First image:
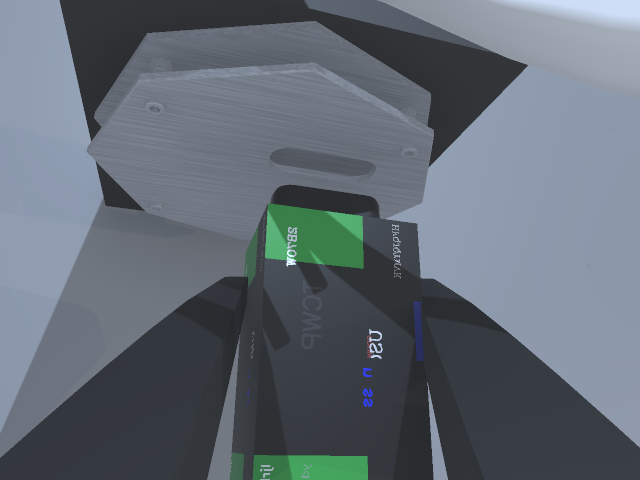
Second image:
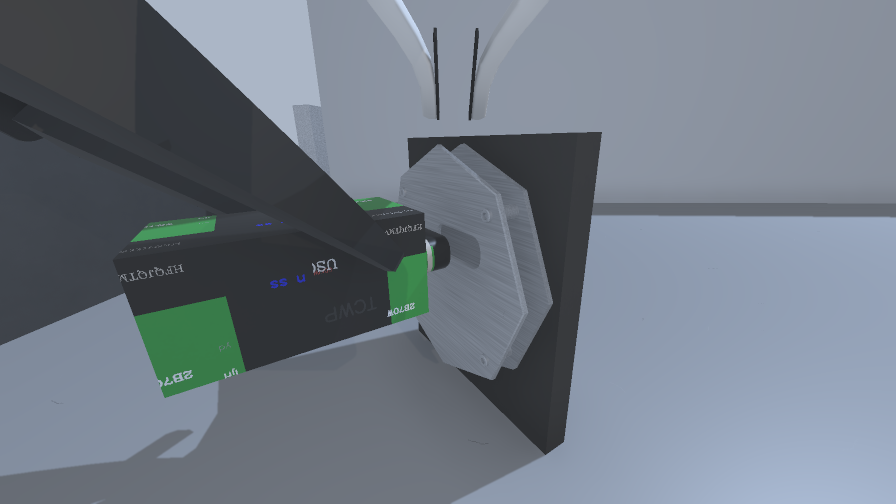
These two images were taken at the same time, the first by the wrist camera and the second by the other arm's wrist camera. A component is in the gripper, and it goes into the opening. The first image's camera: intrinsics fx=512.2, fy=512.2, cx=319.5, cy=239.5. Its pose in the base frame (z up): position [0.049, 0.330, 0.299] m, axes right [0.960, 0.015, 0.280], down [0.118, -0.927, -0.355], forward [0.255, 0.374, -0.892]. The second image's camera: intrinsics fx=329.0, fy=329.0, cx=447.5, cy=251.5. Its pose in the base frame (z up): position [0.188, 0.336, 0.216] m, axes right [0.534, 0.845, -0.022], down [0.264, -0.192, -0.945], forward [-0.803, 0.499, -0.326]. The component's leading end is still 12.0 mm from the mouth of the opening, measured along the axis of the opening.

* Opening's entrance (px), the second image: (456, 245)
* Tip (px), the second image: (429, 244)
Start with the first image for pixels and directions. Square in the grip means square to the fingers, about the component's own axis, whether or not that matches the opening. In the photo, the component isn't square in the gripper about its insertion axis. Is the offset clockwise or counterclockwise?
Clockwise
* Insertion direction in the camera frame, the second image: [0.84, -0.19, 0.50]
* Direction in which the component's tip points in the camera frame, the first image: [0.01, -0.93, 0.37]
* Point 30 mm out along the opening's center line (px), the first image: (321, 265)
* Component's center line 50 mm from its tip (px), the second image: (285, 273)
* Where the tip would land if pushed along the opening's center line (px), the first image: (325, 161)
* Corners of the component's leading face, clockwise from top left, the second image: (412, 222), (450, 238), (450, 269), (413, 248)
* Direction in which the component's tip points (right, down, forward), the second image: [0.84, -0.19, 0.50]
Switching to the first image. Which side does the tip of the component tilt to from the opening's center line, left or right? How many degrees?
Left, 0.2°
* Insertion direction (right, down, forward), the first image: [0.01, -0.93, 0.37]
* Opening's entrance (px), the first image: (322, 166)
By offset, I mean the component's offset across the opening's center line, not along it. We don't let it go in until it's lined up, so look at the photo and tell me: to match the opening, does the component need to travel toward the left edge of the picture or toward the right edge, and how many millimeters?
Toward the left edge, 0.9 mm
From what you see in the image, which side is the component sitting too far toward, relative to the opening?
The right
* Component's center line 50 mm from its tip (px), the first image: (323, 389)
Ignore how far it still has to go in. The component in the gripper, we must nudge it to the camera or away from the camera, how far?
Away from the camera, 2.7 mm.
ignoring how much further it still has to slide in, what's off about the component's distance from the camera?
it's too close
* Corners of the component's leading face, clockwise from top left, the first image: (278, 182), (381, 197), (366, 214), (270, 201)
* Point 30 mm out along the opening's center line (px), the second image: (385, 260)
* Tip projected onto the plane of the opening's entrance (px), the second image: (456, 238)
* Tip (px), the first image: (325, 199)
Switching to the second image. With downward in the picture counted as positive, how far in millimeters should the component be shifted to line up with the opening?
+2.7 mm
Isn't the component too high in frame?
Yes
